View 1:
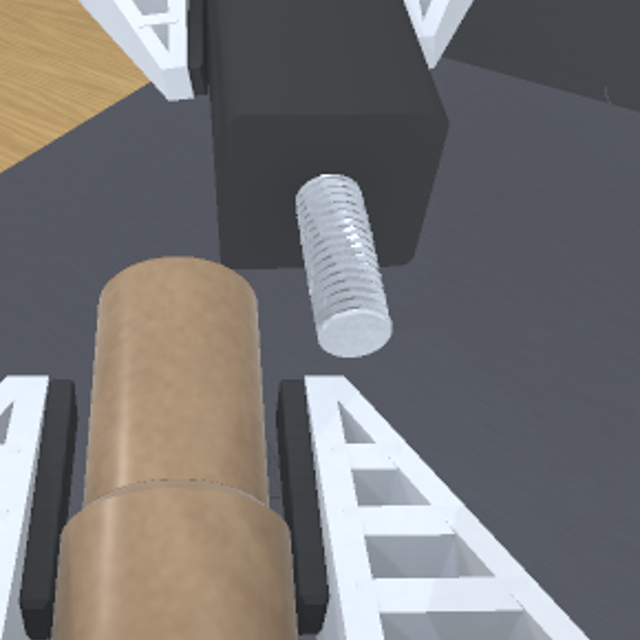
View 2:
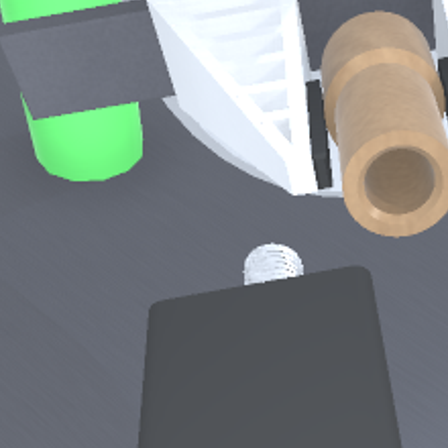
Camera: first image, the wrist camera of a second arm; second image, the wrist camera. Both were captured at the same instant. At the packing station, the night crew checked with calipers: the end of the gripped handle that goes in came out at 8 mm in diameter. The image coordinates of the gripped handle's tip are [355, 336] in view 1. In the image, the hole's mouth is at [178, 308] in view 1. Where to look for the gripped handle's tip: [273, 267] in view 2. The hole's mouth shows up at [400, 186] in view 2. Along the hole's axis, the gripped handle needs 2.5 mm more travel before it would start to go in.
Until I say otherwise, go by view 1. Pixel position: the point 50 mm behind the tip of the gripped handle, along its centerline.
[299, 51]
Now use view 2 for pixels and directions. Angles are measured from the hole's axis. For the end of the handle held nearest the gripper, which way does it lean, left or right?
right
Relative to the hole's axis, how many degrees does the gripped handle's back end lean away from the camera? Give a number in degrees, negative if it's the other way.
1
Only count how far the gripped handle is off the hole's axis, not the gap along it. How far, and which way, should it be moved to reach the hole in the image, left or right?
17.5 mm right
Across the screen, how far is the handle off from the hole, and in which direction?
17.5 mm to the left
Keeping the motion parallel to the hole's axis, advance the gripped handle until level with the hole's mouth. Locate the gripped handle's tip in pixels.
[273, 257]
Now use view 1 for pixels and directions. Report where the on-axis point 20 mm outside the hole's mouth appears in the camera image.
[179, 163]
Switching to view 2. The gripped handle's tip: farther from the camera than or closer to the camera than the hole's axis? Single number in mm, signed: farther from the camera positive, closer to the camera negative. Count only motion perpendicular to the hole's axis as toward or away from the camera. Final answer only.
8.9
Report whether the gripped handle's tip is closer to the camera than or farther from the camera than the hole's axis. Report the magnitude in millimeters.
Farther, 8.9 mm
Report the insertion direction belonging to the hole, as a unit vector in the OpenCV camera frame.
[-0.05, -0.68, 0.73]
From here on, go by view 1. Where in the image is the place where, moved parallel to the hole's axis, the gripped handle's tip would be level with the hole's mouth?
[358, 355]
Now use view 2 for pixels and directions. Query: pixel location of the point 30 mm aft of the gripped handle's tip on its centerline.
[282, 423]
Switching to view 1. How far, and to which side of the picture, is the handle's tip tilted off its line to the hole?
2° to the right
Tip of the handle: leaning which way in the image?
Right
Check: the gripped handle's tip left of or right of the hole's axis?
Right
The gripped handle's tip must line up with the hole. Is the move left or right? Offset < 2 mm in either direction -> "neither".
Left
